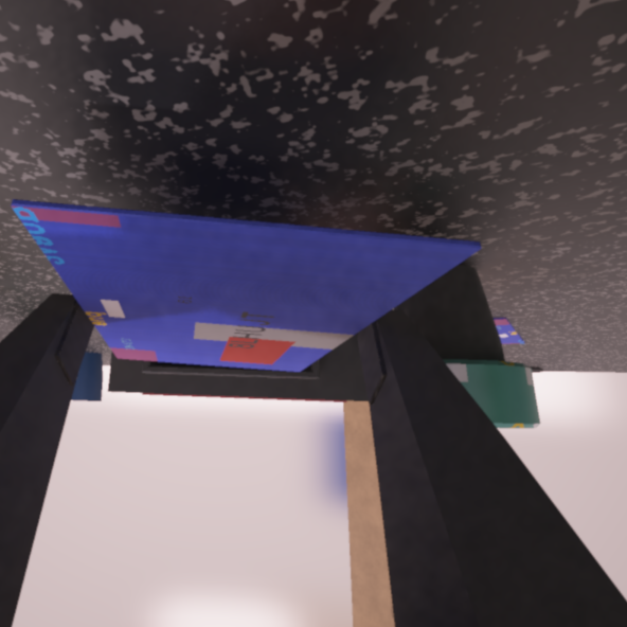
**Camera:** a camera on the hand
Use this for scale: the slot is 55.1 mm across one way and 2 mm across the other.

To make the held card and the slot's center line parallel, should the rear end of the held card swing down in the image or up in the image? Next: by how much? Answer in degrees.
down, 7°
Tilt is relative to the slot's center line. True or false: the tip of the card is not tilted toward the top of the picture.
True
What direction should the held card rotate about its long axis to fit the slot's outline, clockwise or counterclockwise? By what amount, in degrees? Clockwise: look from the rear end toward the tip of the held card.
counterclockwise, 1°
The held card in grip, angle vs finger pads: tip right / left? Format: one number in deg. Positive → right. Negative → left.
-7
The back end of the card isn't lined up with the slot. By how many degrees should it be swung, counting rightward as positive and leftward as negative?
-8°
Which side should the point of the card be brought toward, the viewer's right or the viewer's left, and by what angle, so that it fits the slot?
The viewer's right, 8°
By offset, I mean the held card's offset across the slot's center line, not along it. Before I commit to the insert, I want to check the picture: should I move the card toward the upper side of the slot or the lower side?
Move it toward the upper side in the picture.
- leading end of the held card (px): [209, 363]
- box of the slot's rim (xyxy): [151, 358, 310, 370]
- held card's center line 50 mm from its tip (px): [224, 315]
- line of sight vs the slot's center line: 4°
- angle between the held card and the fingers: 69°
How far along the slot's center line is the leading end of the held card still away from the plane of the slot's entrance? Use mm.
Can't tell exactly when looking along the axis: probably 9 to 25 mm. A side view would settle it.
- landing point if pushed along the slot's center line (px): [214, 367]
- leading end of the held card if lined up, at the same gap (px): [227, 359]
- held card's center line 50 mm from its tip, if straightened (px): [188, 345]
